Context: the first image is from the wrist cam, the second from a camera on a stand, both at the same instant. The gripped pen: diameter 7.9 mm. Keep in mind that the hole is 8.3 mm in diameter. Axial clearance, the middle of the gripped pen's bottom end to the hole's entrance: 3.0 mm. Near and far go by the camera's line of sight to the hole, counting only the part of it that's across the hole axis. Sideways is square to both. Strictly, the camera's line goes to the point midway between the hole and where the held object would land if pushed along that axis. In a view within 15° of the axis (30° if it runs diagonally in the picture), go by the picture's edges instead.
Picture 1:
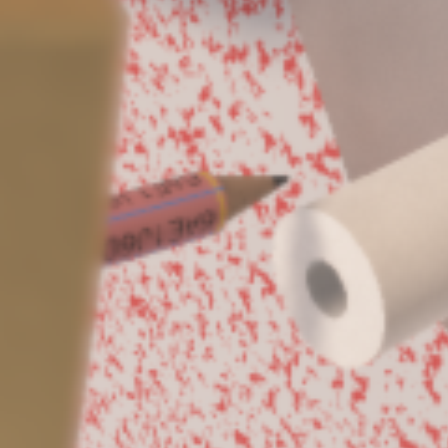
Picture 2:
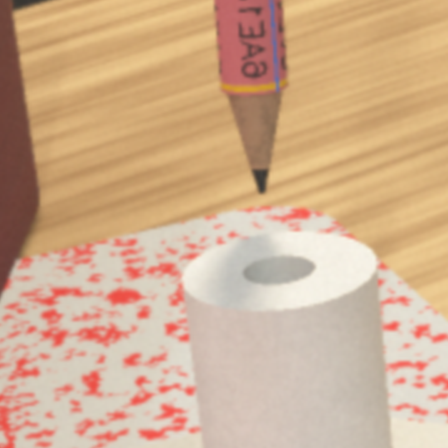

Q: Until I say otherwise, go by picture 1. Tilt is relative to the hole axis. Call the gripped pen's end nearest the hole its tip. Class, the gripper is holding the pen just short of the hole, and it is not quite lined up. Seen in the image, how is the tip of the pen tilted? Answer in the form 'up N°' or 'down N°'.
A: down 5.3°
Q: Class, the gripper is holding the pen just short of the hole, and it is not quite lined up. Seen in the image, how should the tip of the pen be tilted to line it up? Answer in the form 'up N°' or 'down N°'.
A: up 5.3°
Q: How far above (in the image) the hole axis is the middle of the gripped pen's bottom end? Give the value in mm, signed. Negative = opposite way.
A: 15
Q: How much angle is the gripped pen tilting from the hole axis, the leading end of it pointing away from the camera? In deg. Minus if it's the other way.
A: 5.1
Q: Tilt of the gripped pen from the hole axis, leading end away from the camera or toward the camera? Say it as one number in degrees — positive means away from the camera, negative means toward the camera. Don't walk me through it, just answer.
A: 5.1
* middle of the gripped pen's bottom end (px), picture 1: (288, 178)
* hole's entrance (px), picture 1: (326, 288)
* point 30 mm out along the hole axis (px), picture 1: (130, 382)
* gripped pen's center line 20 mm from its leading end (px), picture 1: (156, 217)
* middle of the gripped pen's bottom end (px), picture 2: (262, 193)
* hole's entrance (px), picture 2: (279, 270)
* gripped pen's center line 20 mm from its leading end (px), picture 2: (249, 23)
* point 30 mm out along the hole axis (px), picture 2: (252, 14)
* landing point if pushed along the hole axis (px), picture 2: (264, 217)
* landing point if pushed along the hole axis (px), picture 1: (306, 169)
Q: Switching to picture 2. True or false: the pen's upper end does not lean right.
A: false
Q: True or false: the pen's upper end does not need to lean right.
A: true
